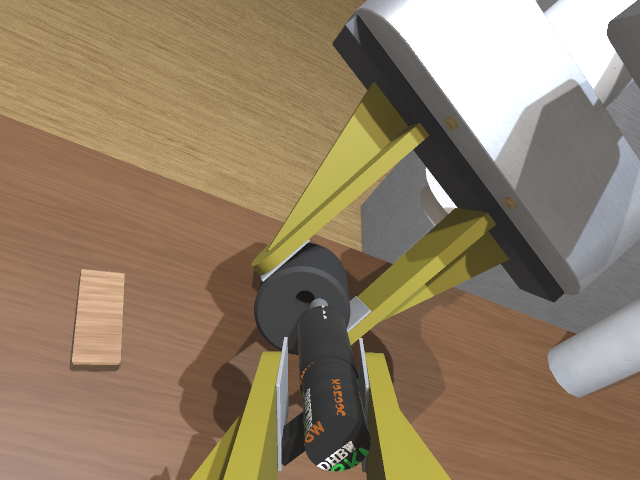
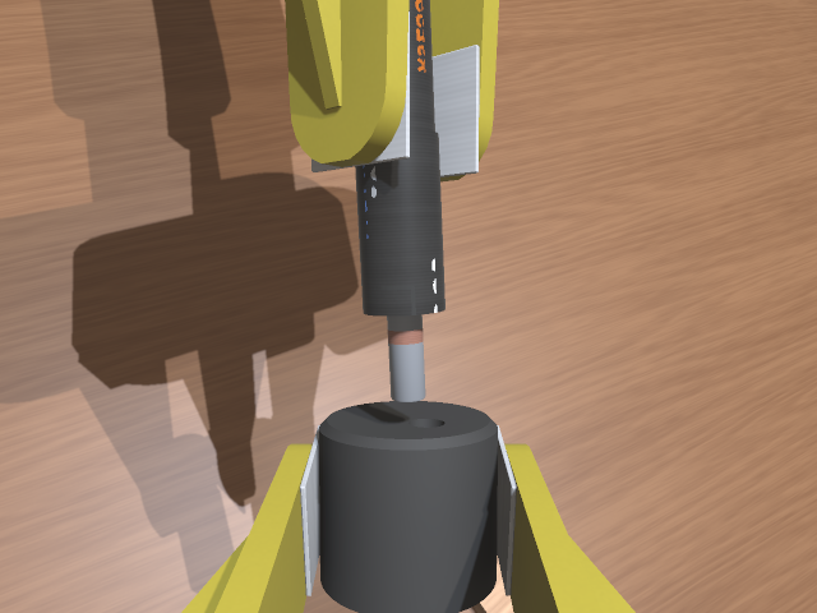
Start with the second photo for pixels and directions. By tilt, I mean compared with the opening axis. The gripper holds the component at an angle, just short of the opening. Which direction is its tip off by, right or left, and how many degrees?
Right, 3 degrees

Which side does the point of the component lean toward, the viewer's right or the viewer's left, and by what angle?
The viewer's right, 3°

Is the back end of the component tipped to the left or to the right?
left

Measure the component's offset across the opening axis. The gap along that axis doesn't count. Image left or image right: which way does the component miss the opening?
Image left

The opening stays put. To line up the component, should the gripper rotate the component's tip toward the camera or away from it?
Rotate the tip 3° toward the camera.

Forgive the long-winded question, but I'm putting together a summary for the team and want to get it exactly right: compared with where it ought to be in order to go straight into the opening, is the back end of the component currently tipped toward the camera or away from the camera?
Toward

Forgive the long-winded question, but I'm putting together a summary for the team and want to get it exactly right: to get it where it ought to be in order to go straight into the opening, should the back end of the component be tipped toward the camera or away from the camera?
Away

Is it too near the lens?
Yes

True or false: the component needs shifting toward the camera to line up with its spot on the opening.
False

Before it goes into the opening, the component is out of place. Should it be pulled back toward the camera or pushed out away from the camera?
Pushed out
